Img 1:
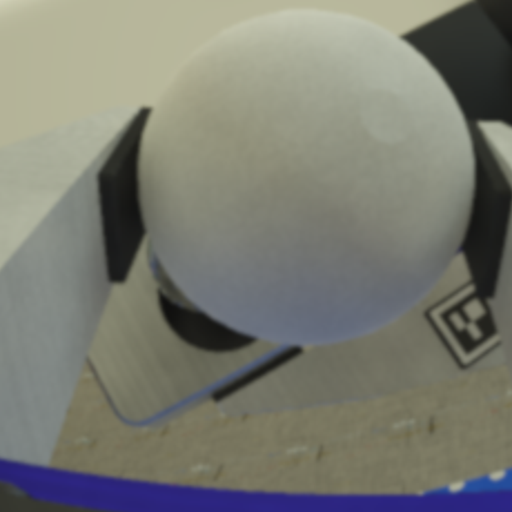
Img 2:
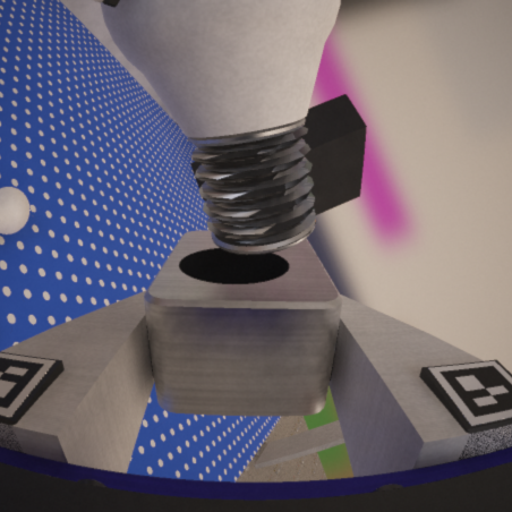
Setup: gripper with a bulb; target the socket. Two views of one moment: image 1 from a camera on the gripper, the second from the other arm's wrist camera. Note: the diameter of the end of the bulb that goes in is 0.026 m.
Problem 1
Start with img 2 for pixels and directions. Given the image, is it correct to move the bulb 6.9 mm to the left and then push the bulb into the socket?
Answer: No. Swing the bulb's back end 11 degrees to the right and 13 degrees away from the viewer, pivoting on its leading end. Then make that move, and slide it straight in.

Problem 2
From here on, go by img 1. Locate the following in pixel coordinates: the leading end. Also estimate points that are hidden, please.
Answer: [204, 254]

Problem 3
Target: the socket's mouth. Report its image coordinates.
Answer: [219, 291]

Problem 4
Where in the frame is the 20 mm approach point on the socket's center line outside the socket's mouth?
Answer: [218, 270]

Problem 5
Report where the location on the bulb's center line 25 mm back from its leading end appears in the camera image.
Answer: [240, 227]

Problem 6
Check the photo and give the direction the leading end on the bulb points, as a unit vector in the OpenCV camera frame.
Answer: [-0.41, 0.41, 0.82]

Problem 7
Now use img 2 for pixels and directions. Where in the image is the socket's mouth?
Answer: [234, 263]

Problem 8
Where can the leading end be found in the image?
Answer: [263, 228]

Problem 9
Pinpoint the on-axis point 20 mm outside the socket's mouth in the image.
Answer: [235, 181]

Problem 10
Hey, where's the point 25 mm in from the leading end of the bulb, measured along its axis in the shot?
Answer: [246, 125]

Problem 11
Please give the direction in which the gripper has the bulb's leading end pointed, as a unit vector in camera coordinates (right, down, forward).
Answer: [0.16, 0.82, 0.55]

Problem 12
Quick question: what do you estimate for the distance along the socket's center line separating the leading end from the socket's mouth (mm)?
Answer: 8.9

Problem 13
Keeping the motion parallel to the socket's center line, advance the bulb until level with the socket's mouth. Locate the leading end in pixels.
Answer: [262, 264]

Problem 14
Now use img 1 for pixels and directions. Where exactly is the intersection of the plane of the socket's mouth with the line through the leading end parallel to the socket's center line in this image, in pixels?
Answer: [205, 264]
